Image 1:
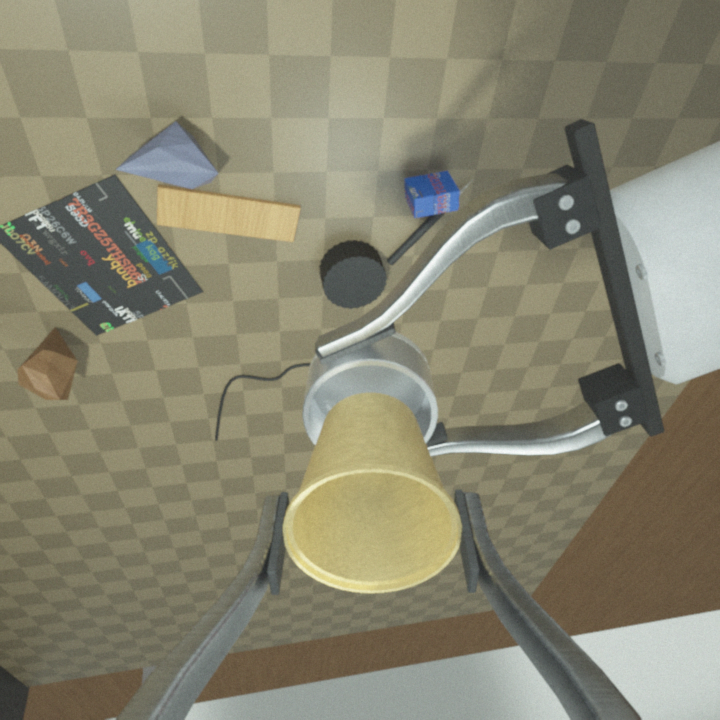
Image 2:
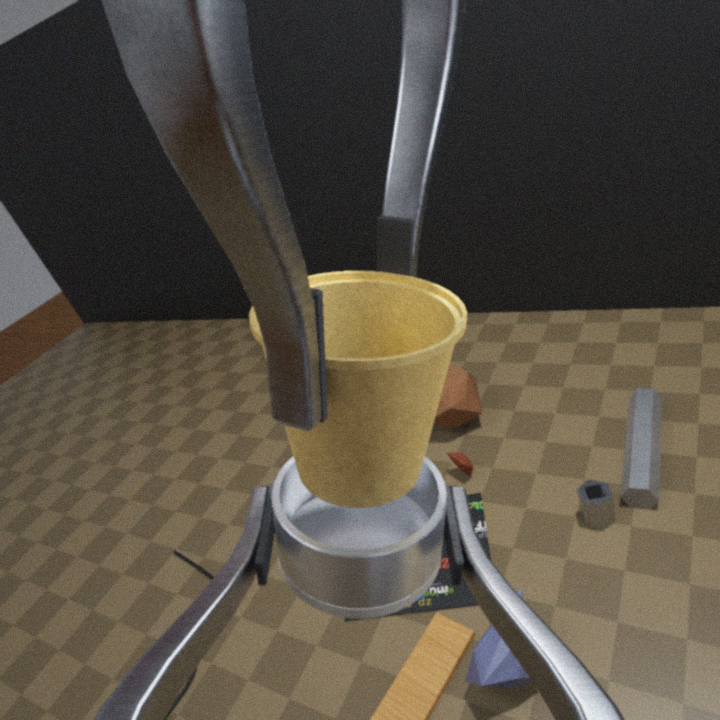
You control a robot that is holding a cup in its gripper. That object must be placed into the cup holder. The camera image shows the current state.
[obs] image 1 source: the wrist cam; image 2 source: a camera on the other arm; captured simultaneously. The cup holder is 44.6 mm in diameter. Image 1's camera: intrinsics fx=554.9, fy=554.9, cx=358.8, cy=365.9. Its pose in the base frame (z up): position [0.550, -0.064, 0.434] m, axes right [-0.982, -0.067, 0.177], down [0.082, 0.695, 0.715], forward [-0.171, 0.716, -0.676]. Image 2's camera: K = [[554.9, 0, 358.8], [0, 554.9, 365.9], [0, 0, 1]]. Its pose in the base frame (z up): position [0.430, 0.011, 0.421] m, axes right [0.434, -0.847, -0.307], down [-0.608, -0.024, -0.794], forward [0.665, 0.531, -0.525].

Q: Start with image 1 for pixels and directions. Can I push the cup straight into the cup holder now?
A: Yes. It's lined up and straight, so push it straight in.
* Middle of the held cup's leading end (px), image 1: (370, 431)
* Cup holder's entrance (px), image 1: (370, 417)
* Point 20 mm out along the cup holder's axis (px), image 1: (370, 454)
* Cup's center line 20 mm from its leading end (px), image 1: (371, 471)
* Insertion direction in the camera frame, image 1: [0.01, -0.53, 0.85]
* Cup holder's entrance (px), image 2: (359, 487)
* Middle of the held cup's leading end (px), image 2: (359, 464)
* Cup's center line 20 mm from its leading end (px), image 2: (358, 403)
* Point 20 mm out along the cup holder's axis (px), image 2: (358, 429)
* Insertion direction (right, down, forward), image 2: [0.00, 0.87, 0.50]
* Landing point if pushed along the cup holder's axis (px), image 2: (359, 487)
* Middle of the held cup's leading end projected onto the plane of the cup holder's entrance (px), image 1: (370, 417)
